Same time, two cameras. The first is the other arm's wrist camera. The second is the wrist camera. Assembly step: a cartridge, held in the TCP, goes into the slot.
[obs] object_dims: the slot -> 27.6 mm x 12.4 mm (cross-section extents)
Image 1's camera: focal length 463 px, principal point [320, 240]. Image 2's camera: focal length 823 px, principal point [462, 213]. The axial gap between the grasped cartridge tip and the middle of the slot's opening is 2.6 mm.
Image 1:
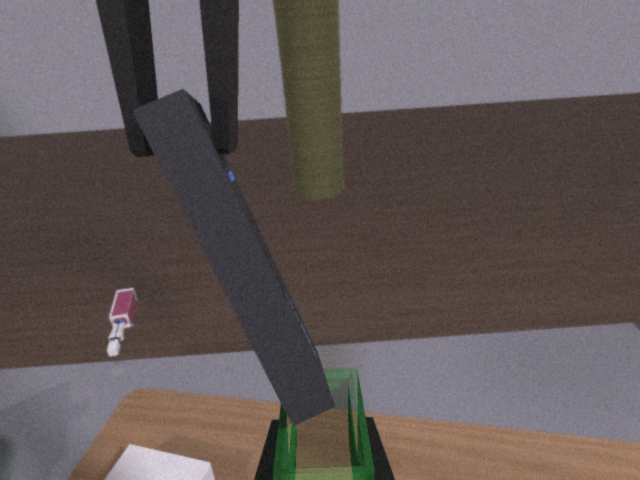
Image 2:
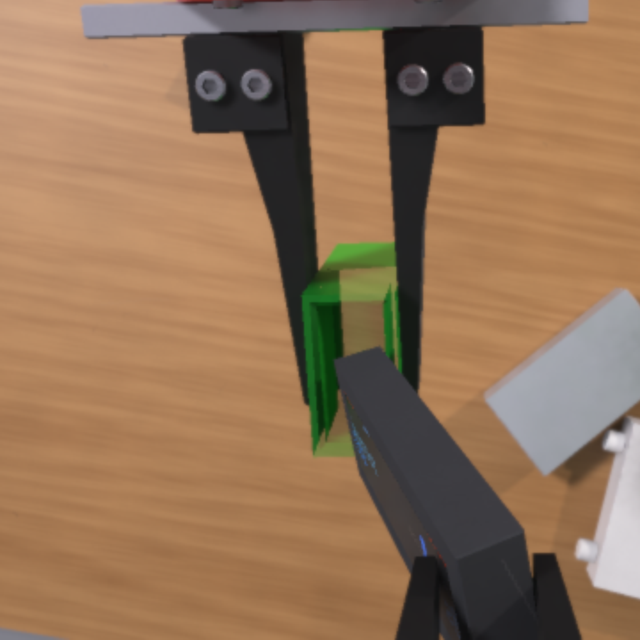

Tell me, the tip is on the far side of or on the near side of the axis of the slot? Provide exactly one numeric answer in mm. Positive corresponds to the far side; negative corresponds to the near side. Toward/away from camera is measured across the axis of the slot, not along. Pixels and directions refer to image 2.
4.3

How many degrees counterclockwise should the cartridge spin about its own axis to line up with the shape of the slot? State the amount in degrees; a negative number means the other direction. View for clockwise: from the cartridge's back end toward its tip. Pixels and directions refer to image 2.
-8

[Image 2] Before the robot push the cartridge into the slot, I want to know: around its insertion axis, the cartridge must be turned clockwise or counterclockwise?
Clockwise

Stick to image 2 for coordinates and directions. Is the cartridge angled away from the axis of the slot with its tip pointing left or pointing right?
left

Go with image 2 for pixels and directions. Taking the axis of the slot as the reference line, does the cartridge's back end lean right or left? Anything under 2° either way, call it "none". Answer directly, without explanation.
right

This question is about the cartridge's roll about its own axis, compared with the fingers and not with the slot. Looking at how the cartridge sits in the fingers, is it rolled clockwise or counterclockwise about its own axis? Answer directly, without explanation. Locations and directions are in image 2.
counterclockwise
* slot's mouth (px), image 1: [322, 412]
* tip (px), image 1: [307, 385]
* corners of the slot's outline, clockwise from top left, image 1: [294, 375], [347, 374], [358, 461], [287, 463]
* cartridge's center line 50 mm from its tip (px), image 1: [201, 168]
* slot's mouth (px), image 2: [353, 376]
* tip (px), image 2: [368, 410]
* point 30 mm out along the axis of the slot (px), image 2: [325, 452]
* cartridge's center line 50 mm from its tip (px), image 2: [467, 567]
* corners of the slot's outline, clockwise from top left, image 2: [315, 307], [382, 306], [389, 443], [324, 445]
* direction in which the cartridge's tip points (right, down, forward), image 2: [-0.36, -0.20, 0.91]
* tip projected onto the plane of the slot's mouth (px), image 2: [370, 404]
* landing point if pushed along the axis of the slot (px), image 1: [307, 396]
